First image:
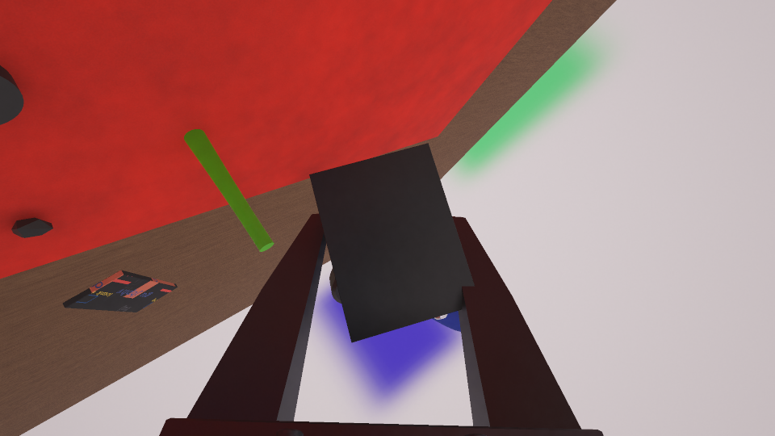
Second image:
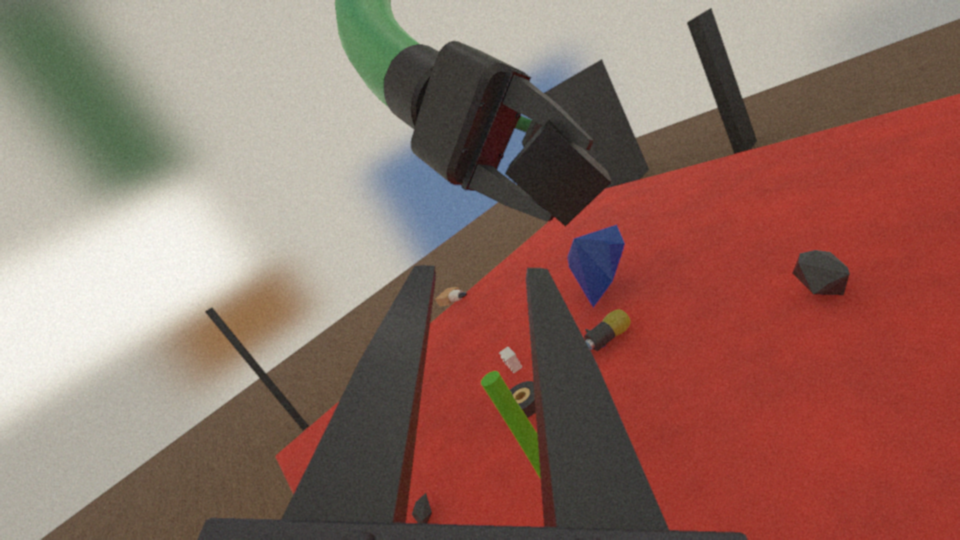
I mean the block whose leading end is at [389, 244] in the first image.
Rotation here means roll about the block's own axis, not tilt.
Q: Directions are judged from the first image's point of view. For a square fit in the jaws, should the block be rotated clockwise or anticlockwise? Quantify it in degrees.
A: Clockwise, 17 degrees
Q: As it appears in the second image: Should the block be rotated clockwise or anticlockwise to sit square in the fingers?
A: Anticlockwise
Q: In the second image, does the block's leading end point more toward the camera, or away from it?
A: Toward
